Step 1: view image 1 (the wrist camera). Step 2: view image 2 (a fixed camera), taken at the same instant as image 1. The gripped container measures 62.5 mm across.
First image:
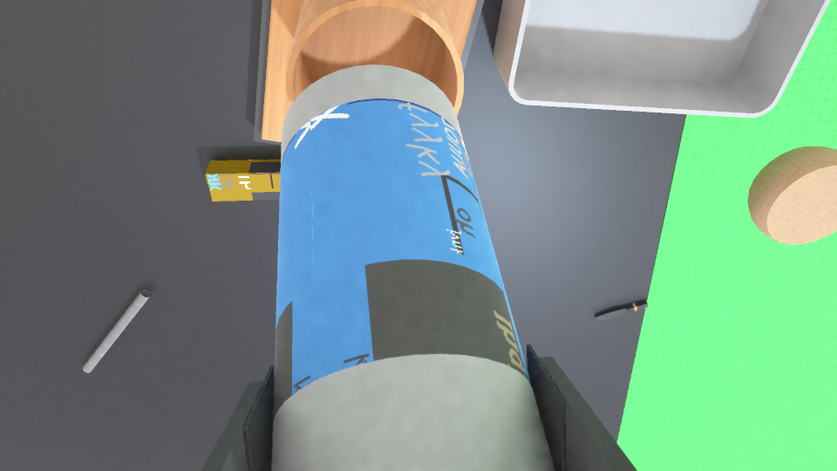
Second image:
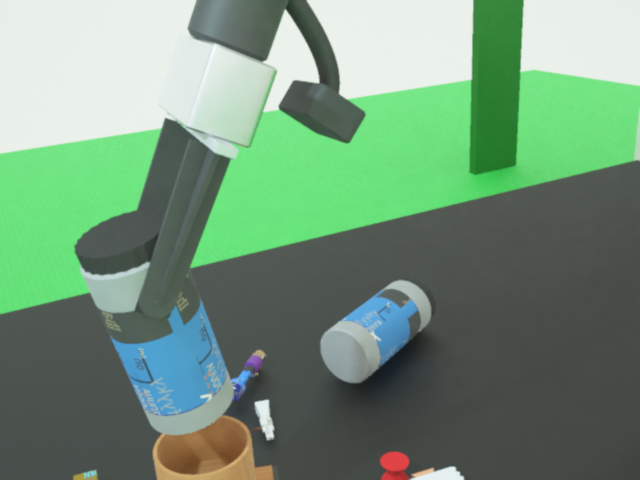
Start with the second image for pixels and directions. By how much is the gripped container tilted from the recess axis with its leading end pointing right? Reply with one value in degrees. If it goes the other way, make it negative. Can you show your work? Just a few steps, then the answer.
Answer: Leading end at (192, 404)
50 mm back along its center line: (169, 349)
If it were straight, that would be at (183, 343)
The difference has a component of 14.1 px left
At about 1.5 px/mm, that's 14.1 / 1.5 = 9.4 mm
Its rear end leans asin(9.4 / 50) = 11° that way, so its leading end points right
So: +11

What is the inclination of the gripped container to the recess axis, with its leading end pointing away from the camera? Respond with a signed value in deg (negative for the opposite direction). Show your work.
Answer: Leading end at (192, 404)
50 mm back along its center line: (169, 349)
If it were straight, that would be at (183, 343)
The difference has a component of 2.8 px towards the camera
At about 0.72 px/mm, that's 2.8 / 0.72 = 3.9 mm
Its rear end leans asin(3.9 / 50) = 4° that way, so its leading end points away from the camera
So: +4

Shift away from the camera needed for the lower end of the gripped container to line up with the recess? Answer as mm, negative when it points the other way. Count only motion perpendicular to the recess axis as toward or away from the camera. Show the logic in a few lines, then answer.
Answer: The second image: leading end at (192, 404), recess at (202, 444)
The first image: leading end at (371, 137), recess at (376, 90)
Let g be the gap along the axis, d the offset away from the second image's camera, and s the offset to the right in the second image
s ≈ -3.1 mm
In the second image it looks 28.3 mm out along the axis: 0.8 g + 0.6 d = 28.3
In the first image it looks -2.7 mm across the axis (right is positive): -0.99 d + 0.13 s = -2.7
Solving: g = 33.6 mm, d = 2.3 mm
So: -2.3
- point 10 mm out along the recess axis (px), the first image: (376, 101)
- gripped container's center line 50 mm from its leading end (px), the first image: (384, 244)
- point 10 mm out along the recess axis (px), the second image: (200, 432)
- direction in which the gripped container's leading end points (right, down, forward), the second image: [0.22, 0.85, 0.47]
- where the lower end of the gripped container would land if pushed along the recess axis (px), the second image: (197, 442)
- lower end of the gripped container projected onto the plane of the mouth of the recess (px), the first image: (369, 97)

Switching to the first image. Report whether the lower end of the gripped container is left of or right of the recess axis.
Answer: left

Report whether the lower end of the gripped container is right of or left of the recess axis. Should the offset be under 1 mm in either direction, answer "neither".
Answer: left

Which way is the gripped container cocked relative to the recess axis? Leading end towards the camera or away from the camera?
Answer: towards

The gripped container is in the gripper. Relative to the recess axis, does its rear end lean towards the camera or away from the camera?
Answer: away

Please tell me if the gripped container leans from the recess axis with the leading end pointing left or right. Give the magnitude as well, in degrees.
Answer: left, 3 degrees
